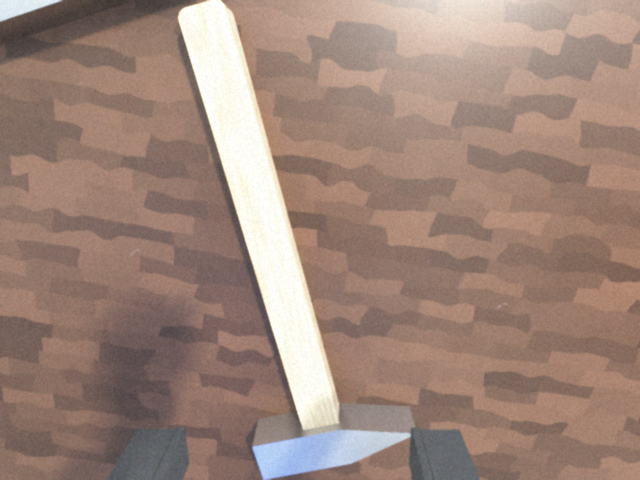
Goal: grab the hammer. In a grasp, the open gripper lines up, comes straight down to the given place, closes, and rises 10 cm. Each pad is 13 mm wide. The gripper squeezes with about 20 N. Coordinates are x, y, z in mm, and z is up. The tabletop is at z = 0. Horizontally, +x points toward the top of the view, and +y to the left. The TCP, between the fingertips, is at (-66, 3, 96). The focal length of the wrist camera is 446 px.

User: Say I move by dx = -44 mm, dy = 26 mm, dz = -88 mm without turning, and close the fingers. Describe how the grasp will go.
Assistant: A finger hits the hammer on the way in.

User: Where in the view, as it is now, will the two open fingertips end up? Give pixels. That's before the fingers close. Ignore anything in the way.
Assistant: (197, 390) and (323, 390)

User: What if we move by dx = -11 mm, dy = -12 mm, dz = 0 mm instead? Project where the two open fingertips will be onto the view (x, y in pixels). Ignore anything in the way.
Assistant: (230, 474) and (448, 475)

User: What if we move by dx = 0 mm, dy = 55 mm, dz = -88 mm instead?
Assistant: (130, 313) and (264, 312)

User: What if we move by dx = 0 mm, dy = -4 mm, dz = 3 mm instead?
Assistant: (197, 452) and (424, 453)

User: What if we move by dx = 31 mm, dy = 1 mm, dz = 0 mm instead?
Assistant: (175, 353) and (413, 352)

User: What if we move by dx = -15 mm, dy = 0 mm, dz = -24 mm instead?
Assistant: (211, 431) and (395, 432)
